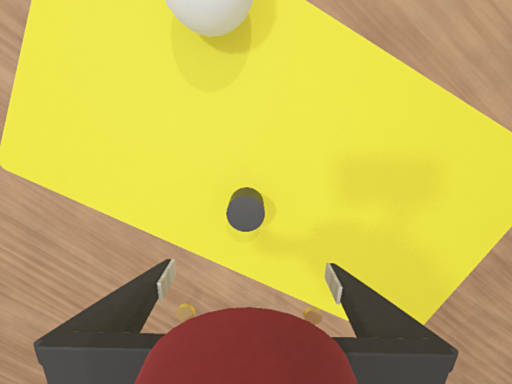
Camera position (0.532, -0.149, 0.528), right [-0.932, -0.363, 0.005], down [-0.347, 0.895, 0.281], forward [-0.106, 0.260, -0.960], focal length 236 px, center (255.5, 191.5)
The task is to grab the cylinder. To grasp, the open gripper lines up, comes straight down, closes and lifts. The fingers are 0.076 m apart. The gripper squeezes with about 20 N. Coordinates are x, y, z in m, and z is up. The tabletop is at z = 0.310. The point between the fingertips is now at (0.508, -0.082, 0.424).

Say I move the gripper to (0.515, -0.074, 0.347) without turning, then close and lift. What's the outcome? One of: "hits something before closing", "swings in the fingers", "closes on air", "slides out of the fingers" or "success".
closes on air

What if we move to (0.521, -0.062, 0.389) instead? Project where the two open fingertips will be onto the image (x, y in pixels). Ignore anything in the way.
(166, 254) and (279, 256)

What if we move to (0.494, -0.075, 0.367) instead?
(216, 236) and (316, 238)

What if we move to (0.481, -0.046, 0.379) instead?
(217, 283) and (319, 285)

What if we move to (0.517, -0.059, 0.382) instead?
(174, 254) and (282, 257)
